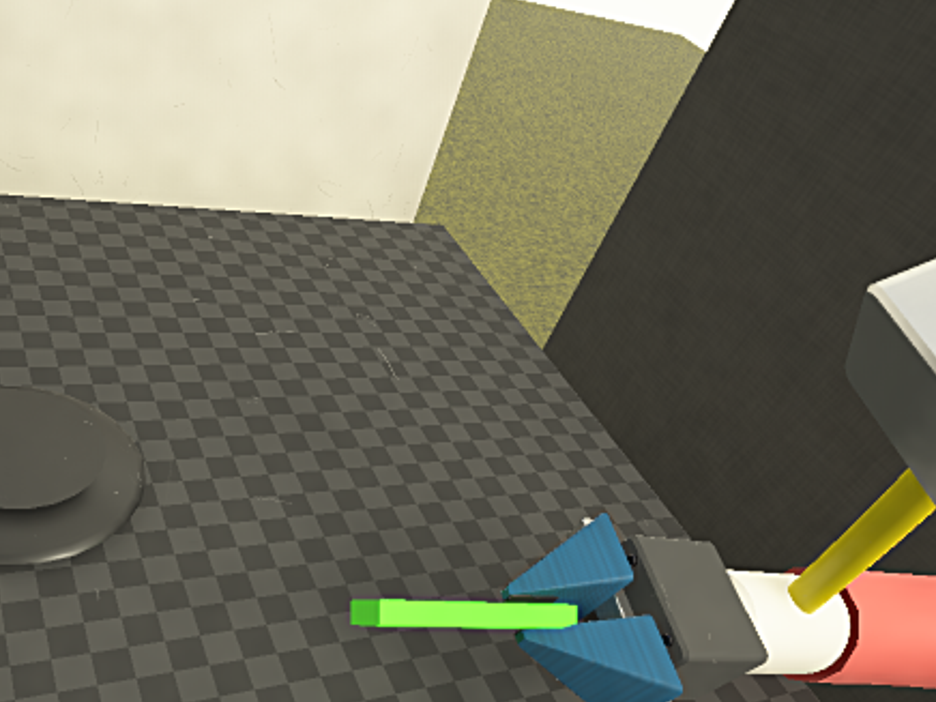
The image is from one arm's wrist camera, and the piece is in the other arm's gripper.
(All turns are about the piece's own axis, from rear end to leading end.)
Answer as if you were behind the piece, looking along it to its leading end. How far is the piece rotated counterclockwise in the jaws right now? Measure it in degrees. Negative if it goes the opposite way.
+29
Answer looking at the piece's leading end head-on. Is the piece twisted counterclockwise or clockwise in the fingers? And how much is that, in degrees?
clockwise, 29°
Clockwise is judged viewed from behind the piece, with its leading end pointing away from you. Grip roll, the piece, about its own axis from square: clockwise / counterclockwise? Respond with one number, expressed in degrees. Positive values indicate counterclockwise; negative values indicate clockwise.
+29
